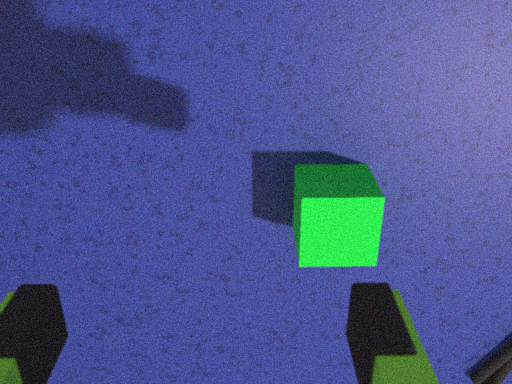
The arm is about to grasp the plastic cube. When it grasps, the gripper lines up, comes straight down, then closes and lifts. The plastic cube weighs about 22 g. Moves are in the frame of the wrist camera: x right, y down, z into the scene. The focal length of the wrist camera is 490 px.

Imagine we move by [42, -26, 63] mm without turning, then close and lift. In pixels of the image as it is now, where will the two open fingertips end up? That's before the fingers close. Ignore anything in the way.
[250, 195] and [431, 195]

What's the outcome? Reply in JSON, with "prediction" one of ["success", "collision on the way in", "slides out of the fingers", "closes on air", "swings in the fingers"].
{"prediction": "success"}
